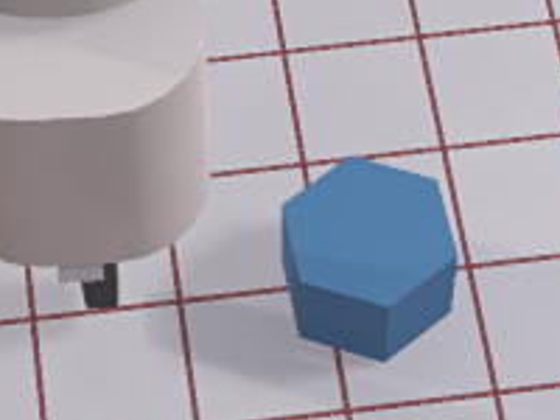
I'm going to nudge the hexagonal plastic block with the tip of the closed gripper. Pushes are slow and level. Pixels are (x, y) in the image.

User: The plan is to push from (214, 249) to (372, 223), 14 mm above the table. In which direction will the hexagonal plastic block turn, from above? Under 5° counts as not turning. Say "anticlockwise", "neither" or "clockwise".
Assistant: clockwise
